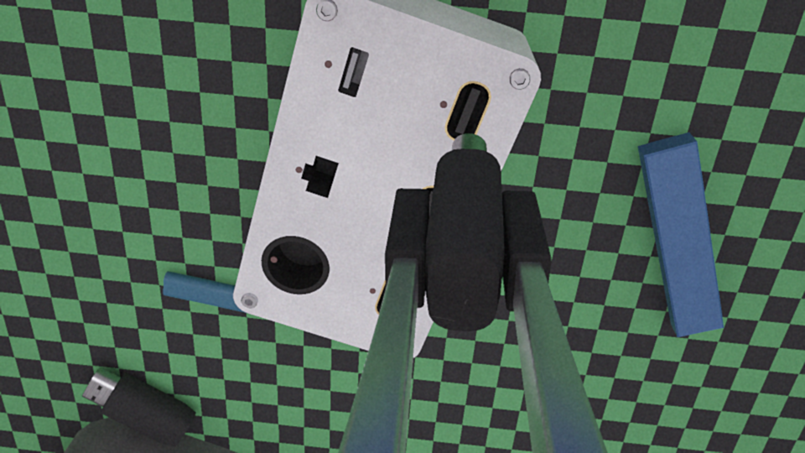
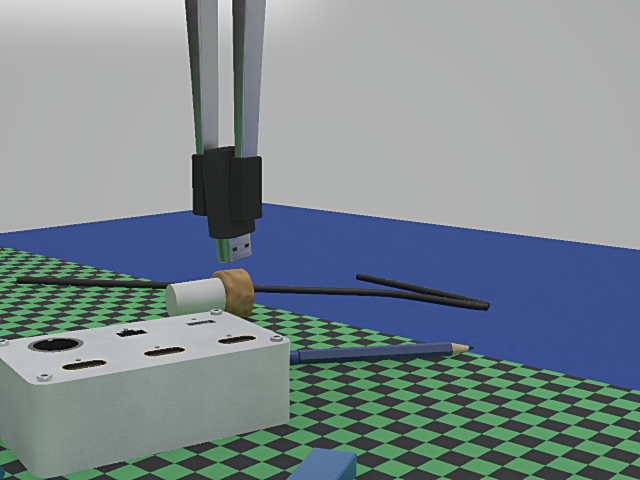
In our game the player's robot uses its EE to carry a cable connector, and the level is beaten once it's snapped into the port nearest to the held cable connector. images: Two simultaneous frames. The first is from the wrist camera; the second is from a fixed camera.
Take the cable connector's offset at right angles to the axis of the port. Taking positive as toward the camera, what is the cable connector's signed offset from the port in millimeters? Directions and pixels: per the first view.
-0.8 mm
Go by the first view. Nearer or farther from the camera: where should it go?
nearer
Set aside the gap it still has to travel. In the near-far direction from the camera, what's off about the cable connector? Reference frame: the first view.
It's too far from the camera.
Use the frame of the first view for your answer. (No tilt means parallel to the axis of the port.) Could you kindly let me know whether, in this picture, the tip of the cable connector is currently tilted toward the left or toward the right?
The tip is tilted toward the right.
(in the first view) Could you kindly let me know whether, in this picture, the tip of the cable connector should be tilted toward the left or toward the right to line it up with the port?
The tip should be tilted toward the left.
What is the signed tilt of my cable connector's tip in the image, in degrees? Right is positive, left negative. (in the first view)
2°
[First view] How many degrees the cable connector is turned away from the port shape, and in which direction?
19° counterclockwise
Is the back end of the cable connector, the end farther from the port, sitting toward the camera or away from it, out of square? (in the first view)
Away from it
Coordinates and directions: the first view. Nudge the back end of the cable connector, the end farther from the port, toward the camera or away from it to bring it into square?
Toward the camera
